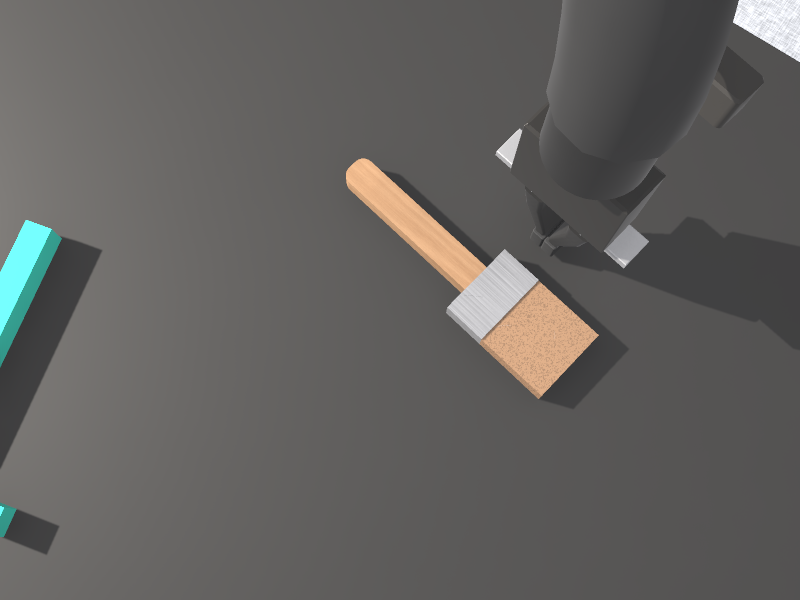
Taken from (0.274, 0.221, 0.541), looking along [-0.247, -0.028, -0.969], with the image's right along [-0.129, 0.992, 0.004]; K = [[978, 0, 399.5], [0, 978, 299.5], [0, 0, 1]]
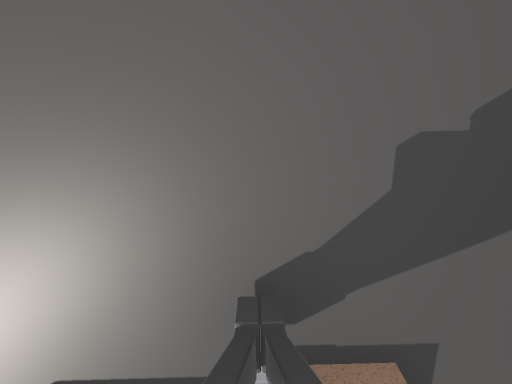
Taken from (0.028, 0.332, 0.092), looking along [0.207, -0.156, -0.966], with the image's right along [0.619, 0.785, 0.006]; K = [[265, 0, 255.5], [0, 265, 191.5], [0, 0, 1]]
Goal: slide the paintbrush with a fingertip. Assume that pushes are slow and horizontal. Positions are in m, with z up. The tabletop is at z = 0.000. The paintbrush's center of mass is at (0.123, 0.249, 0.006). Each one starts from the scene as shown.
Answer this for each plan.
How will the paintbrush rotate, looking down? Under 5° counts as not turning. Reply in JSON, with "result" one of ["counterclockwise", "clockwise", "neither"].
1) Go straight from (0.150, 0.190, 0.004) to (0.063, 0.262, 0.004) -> {"result": "clockwise"}
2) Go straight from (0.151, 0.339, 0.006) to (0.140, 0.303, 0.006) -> {"result": "neither"}
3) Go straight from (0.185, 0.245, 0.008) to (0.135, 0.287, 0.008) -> {"result": "counterclockwise"}
